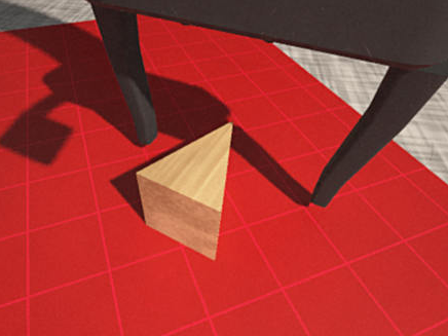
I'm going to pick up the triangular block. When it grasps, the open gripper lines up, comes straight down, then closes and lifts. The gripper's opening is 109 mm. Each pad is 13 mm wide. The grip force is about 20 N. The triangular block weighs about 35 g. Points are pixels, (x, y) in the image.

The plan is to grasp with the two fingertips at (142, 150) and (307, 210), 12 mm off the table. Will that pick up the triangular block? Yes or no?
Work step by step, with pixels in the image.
Way in: clear.
The fingers overlap it by 31 mm from their tips.
Width at the pads: 15 mm
Once gripped, the pads press on it about 20° from head-on.
Weight: about 35 g
Center of mass: (197, 192), 23 mm horizontally from the middle of where it's gripped
The pads can hold that.
Answer: Yes
